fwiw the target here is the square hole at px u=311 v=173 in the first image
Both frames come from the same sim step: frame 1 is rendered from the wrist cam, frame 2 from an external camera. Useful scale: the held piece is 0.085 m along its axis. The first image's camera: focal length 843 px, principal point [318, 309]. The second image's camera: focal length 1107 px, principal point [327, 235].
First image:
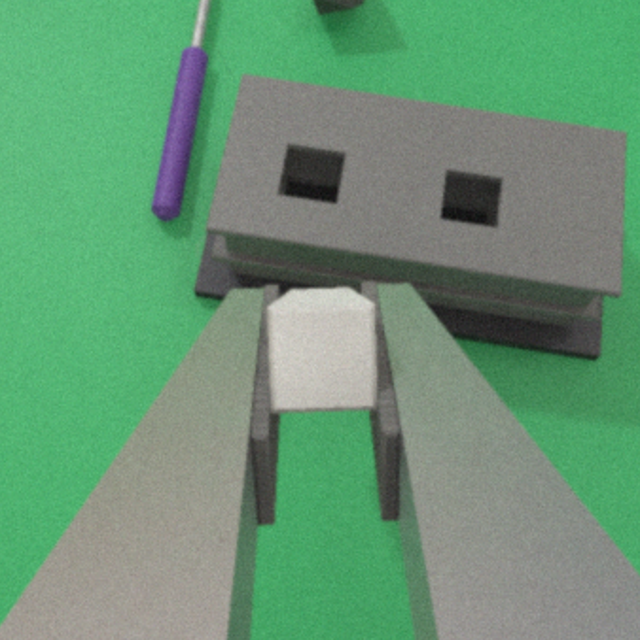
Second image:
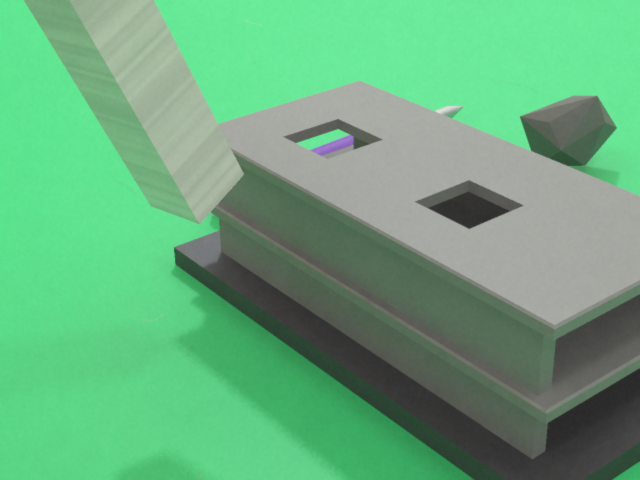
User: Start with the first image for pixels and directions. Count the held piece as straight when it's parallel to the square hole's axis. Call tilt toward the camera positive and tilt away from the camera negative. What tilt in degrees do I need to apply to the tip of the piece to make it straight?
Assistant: +24.2°
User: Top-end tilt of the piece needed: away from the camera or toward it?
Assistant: The top end needs tilting 24.2° away from the camera.
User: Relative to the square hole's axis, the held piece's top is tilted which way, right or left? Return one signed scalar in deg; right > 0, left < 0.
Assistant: -0.3
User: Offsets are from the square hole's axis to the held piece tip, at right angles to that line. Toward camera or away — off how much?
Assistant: 37.2 mm toward the camera.
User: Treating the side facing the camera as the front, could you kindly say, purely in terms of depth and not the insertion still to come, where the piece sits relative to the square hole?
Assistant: In front of it
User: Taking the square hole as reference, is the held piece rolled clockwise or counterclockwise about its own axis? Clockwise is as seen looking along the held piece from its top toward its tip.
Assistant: counterclockwise
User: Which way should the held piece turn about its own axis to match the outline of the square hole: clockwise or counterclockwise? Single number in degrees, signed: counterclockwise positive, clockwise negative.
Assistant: -11.5
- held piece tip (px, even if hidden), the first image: [321, 317]
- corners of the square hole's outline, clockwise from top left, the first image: [287, 143], [345, 152], [336, 204], [277, 194]
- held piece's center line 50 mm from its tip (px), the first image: [321, 335]
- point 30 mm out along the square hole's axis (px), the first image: [314, 96]
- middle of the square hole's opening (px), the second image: [332, 138]
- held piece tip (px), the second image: [198, 192]
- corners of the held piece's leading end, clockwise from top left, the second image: [196, 163], [240, 178], [200, 223], [156, 207]
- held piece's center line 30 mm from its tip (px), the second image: [123, 60]
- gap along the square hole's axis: 2.7 mm
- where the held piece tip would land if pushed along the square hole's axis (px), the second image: [199, 206]
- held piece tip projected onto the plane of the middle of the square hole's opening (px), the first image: [320, 321]
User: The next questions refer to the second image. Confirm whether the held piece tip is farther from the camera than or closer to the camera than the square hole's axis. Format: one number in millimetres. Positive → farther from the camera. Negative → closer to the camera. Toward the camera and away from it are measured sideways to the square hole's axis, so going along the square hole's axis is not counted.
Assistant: -27.5
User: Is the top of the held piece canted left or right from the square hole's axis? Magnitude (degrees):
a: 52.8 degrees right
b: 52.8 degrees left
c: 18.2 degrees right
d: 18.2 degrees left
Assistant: d
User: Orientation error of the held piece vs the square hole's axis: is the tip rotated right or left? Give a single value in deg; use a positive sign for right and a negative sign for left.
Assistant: 18.2
